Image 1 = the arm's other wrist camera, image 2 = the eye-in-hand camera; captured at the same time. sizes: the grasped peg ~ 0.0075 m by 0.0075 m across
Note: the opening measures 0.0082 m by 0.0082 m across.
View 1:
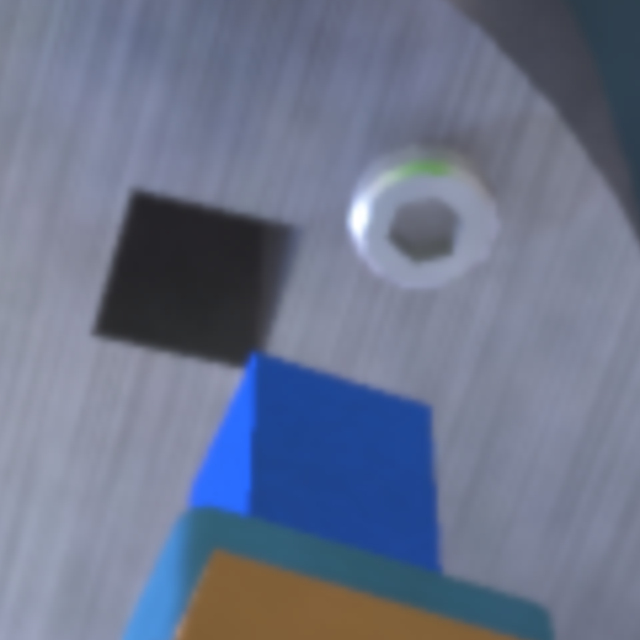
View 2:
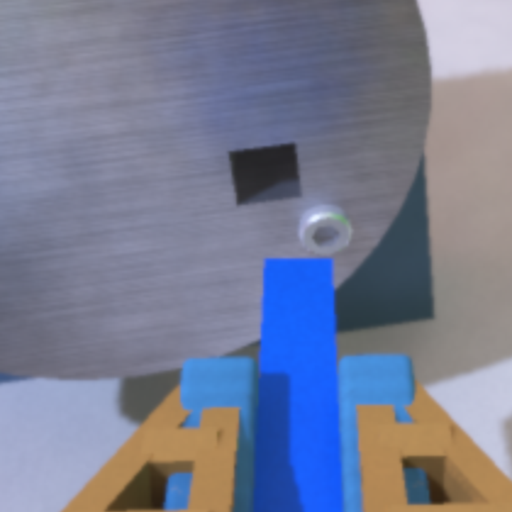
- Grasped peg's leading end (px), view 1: (309, 447)
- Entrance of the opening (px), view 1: (196, 282)
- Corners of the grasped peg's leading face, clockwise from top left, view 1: (255, 350), (431, 405), (361, 539), (191, 488)
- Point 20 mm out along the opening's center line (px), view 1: (180, 550)
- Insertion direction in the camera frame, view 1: [-0.02, -0.42, 0.91]
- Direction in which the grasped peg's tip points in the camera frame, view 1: [0.00, -0.48, 0.88]
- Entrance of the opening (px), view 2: (265, 174)
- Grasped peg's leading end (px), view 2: (298, 285)
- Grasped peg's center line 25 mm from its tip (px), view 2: (298, 481)
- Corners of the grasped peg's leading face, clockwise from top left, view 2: (264, 259), (332, 258), (331, 310), (265, 311)
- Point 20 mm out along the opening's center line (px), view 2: (274, 288)
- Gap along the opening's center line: 14.9 mm
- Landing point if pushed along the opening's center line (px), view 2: (289, 201)
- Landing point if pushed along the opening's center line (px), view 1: (305, 259)
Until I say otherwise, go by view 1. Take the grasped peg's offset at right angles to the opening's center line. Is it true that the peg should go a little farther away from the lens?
Yes
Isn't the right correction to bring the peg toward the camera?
No
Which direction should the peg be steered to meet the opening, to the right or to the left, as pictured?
It should be steered to the left.
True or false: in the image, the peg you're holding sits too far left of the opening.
False
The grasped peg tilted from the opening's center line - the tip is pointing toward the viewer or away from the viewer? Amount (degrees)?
Toward, 4°
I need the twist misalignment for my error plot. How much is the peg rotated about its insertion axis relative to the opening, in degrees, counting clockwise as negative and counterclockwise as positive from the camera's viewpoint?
-6°
